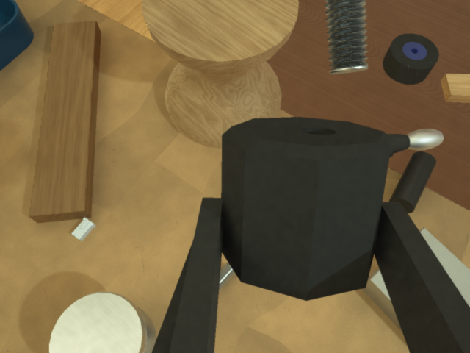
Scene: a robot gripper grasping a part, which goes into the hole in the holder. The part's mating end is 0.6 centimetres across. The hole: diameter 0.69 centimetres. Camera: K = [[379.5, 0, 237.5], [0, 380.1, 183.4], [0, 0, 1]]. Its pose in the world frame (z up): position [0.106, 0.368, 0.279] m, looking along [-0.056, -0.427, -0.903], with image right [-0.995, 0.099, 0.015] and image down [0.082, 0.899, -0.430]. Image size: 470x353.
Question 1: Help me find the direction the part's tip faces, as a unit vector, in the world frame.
[-0.03, 0.81, -0.59]
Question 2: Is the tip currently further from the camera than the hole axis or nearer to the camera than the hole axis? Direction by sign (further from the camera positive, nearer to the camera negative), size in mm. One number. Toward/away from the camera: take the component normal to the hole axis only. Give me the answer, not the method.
-11.6
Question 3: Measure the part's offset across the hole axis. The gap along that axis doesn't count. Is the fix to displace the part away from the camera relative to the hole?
Yes
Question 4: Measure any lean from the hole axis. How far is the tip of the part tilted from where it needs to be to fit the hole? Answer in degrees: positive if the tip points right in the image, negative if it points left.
+9°
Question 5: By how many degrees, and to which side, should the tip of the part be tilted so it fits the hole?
9° to the left
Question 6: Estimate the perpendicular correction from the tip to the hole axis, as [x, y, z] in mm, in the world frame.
[0.1, -8.6, -8.7]
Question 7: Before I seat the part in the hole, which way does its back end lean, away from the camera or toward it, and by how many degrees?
Away from the camera, by 6 degrees.
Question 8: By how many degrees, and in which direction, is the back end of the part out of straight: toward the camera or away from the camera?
6°, away from the camera
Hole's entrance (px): x=318, y=131
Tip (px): x=348, y=71
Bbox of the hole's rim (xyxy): [300, 127, 336, 134]
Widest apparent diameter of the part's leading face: 40 px
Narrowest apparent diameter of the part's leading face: 3 px
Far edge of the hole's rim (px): x=318, y=127
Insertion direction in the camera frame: [-0.03, 0.94, 0.33]
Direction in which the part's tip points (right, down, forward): [0.10, 0.98, 0.18]
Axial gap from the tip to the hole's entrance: 11.6 mm
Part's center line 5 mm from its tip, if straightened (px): x=352, y=36
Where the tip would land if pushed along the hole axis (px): x=339, y=145
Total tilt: 11°
